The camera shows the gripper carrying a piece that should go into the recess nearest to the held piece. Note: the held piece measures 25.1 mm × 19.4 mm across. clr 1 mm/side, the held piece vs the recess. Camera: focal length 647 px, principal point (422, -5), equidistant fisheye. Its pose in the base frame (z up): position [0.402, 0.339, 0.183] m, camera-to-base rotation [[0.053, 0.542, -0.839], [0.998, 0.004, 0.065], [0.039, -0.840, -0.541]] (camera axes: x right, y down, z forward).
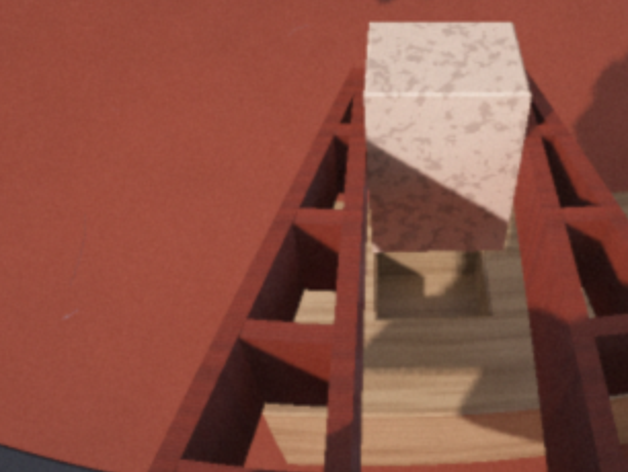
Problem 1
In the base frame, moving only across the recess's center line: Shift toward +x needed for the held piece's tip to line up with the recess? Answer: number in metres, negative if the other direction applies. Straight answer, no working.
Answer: -0.0067

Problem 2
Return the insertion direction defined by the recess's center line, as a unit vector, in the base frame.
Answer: [0.00, 0.00, -1.00]

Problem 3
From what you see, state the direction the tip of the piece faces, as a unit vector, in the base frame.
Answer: [0.02, 0.02, -1.00]

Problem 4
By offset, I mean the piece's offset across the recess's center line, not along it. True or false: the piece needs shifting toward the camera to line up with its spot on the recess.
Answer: False

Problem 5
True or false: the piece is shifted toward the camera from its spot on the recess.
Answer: True

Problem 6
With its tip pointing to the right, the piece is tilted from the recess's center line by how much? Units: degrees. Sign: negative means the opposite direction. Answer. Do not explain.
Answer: 1

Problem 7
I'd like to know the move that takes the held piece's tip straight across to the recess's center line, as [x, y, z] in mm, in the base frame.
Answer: [-6.7, 1.2, 0.0]

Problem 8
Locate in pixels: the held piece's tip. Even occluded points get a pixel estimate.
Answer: (436, 214)

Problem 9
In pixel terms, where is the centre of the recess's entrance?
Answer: (431, 280)

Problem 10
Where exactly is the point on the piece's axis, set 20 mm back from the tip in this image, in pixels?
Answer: (440, 145)

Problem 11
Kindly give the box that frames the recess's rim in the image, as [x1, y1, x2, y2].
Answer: [376, 244, 490, 317]

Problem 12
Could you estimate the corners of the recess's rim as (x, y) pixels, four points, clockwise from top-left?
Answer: (376, 247), (480, 244), (490, 314), (377, 317)

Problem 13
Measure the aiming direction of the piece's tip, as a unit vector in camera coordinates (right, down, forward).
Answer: [-0.02, 0.85, 0.53]

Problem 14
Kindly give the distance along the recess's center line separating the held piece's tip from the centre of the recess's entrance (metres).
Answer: 0.0363

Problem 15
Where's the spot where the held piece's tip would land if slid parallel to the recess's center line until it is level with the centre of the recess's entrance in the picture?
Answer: (428, 303)

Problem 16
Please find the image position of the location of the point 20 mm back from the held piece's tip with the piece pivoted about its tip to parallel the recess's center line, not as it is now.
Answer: (441, 146)
